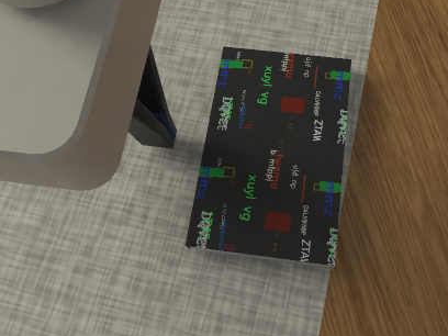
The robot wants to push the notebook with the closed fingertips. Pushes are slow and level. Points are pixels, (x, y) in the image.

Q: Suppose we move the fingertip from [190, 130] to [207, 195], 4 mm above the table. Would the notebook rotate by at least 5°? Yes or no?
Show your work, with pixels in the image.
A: In the image, it goes mostly down.
The center of mass is at [274, 149].
The push's line passes left of the center of mass.
Pushing down, left of the center of mass, turns it counterclockwise.
Answer: Yes
